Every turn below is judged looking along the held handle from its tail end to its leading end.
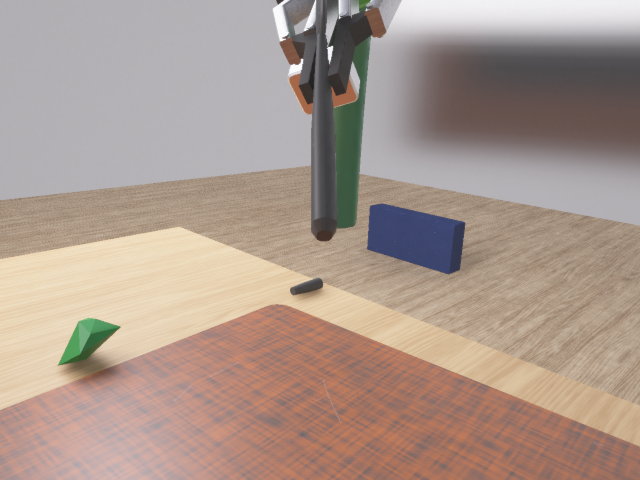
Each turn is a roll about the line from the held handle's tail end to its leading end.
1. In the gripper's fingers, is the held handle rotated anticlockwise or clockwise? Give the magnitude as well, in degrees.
anticlockwise, 27°
